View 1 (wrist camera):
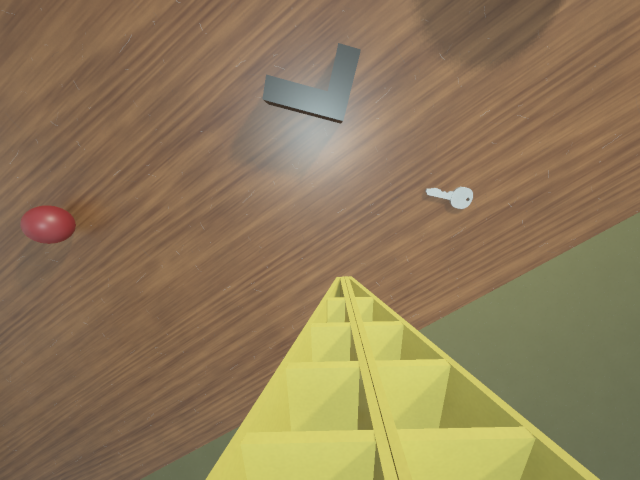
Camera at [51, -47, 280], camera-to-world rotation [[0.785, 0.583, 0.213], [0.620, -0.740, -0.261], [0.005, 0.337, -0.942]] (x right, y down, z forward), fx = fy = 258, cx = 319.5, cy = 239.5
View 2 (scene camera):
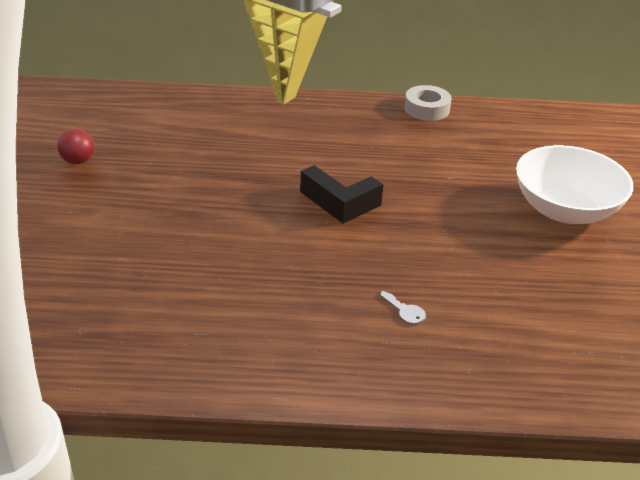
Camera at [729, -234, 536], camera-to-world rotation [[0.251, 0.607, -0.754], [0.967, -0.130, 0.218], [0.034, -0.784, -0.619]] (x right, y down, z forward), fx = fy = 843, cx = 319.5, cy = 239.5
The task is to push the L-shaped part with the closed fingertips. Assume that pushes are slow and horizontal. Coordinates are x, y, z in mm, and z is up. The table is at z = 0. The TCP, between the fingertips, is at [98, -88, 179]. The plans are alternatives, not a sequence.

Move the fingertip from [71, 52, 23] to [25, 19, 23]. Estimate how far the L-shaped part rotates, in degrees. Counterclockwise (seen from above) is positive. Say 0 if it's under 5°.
18

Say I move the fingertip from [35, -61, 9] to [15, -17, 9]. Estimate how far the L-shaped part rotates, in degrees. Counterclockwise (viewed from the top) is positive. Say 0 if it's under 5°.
-10

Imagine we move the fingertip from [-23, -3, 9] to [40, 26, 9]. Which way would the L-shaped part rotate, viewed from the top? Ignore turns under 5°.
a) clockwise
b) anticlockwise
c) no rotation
a
